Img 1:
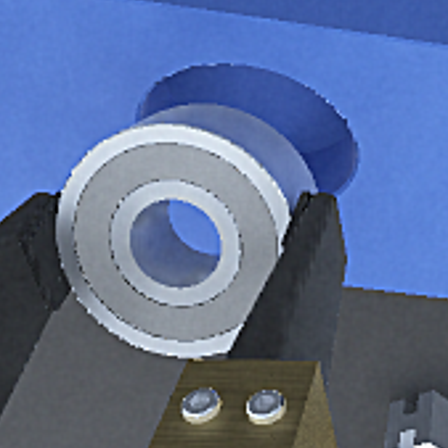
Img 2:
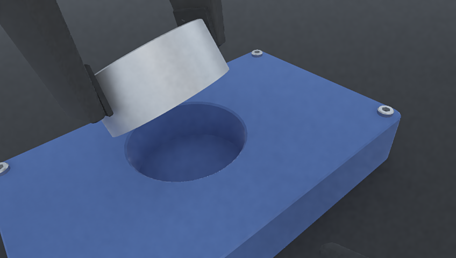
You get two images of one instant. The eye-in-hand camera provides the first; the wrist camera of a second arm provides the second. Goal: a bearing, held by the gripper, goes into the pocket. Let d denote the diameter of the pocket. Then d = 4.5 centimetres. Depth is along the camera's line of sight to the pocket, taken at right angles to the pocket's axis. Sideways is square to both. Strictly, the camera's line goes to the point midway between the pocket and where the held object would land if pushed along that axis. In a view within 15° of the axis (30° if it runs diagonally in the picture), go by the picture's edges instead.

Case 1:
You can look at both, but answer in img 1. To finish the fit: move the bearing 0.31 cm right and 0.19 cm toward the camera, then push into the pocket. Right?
Not yet. Tilt the bearing's back end 13.4° right and 30.8° away from the camera, pivoting on its leading end. Then make that move, and guide it straight in.
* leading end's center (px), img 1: [210, 213]
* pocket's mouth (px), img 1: [248, 145]
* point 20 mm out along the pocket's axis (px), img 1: [226, 219]
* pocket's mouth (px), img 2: [186, 136]
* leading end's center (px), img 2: [171, 101]
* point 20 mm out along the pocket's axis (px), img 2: [177, 91]
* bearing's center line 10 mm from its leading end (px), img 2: [155, 75]
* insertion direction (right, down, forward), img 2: [0.07, 0.78, 0.63]
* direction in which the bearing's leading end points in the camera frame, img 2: [0.48, 0.84, 0.24]
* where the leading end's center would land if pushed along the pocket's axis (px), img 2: [180, 141]
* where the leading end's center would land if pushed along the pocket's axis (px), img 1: [231, 146]
